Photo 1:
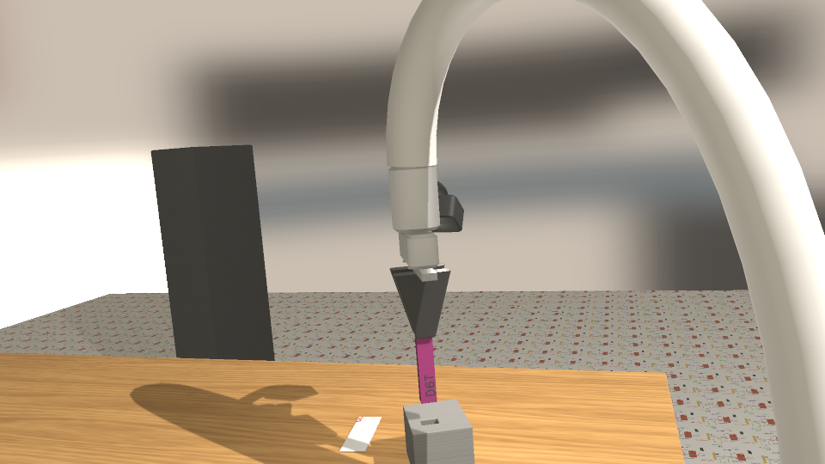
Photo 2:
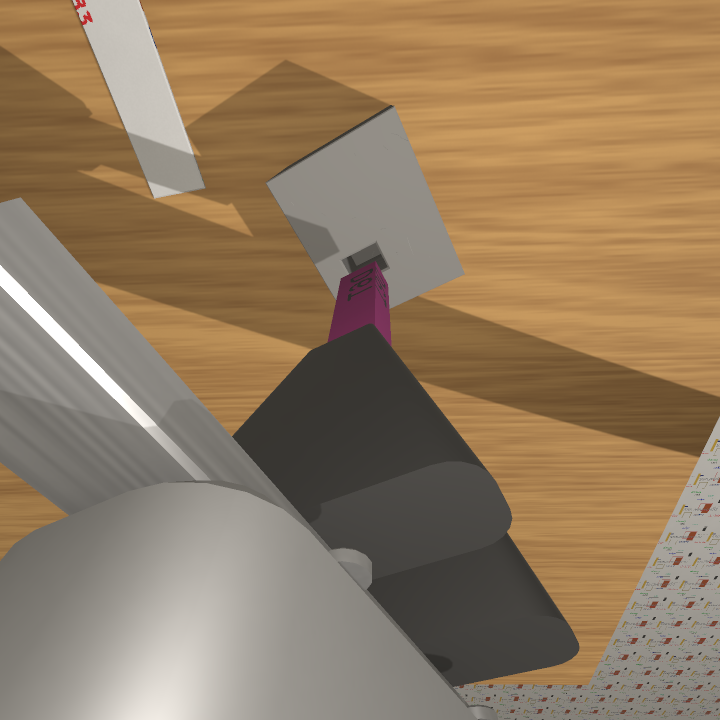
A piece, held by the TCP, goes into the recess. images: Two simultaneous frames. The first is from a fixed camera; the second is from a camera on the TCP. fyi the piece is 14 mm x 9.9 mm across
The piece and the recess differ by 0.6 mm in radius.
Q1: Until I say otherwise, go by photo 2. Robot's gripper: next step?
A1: It's lined up and straight, so slide it straight in.
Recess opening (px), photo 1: [429, 421]
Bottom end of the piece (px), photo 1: [428, 400]
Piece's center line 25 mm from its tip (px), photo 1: [426, 373]
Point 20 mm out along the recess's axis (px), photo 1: [427, 400]
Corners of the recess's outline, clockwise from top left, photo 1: [419, 420], [436, 418], [438, 422], [421, 425]
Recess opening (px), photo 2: [364, 264]
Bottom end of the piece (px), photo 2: [364, 281]
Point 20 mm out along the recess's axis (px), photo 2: [363, 282]
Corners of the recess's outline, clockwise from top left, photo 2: [341, 260], [375, 243], [387, 267], [354, 284]
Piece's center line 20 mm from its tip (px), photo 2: [362, 303]
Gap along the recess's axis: 19.2 mm
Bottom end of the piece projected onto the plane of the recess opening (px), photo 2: [365, 263]
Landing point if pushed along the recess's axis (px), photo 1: [429, 421]
